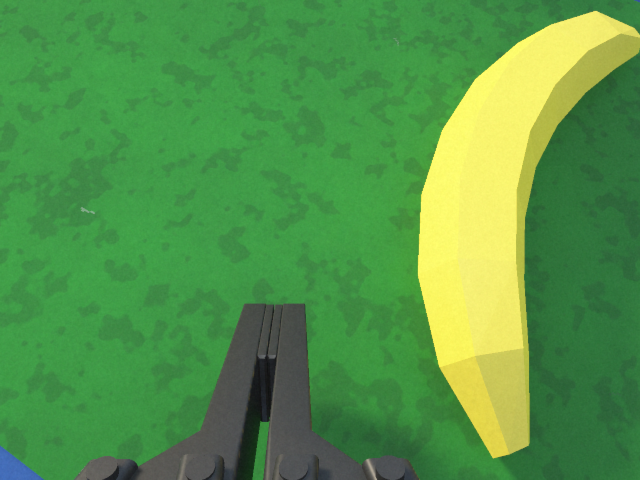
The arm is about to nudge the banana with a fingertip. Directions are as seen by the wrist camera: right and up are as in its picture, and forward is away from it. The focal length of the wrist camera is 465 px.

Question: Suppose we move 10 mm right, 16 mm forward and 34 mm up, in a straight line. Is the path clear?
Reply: Yes.
